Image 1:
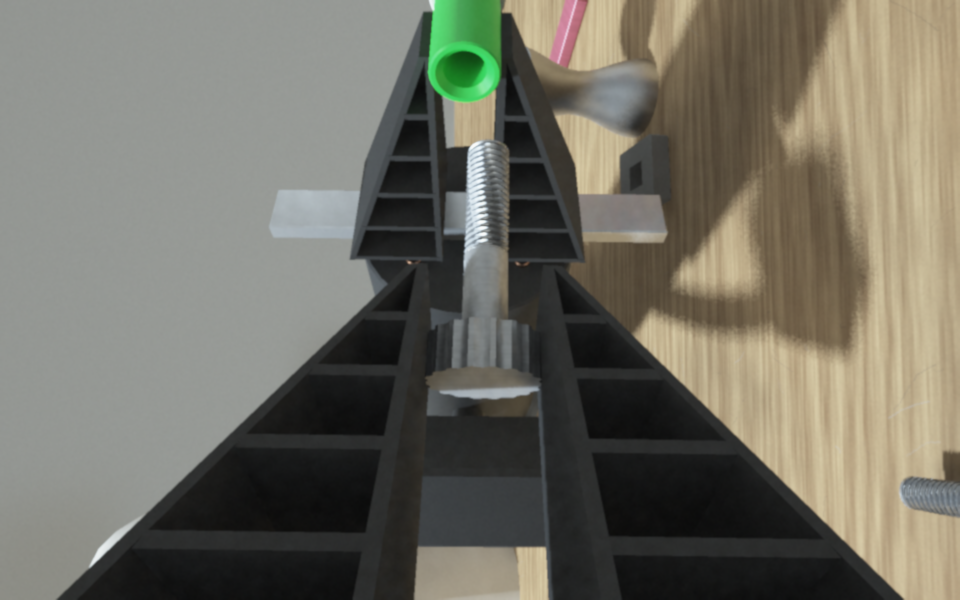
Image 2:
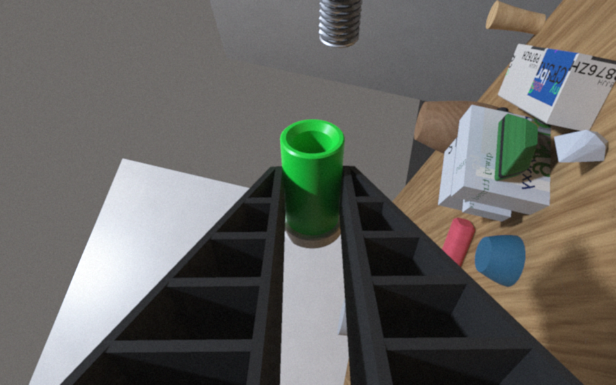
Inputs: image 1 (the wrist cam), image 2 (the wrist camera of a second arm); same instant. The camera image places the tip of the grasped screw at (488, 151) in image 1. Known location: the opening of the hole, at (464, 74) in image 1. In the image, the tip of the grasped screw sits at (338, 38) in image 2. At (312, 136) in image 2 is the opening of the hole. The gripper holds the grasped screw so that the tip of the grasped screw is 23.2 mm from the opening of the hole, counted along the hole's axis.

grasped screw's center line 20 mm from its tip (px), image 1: (486, 242)
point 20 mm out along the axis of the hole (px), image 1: (462, 142)
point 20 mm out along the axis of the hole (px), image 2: (312, 56)
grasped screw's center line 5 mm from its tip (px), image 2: (340, 13)
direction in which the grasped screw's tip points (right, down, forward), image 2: [0.02, 0.62, 0.78]
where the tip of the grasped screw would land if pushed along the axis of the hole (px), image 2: (333, 134)
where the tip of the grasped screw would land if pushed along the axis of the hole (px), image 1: (489, 72)
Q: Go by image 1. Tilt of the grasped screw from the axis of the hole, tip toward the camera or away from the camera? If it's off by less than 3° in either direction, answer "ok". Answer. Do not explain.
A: toward
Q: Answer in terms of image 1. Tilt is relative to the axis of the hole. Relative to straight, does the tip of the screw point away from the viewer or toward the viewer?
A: toward
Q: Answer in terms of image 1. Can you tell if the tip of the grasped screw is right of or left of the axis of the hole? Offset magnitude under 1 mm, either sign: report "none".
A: right
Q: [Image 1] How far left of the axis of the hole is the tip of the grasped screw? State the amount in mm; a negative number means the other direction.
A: -5.2
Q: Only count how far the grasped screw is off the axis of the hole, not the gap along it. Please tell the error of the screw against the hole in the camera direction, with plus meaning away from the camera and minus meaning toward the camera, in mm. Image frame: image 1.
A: -0.9 mm
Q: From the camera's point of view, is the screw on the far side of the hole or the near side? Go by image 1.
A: The near side
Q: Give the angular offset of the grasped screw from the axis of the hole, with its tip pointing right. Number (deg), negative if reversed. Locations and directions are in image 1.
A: 1
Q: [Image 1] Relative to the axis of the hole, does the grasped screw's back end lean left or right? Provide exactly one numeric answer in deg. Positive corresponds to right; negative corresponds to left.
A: -1
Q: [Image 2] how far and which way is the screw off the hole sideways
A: 5.1 mm right
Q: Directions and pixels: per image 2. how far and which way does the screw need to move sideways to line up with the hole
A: 5.1 mm left
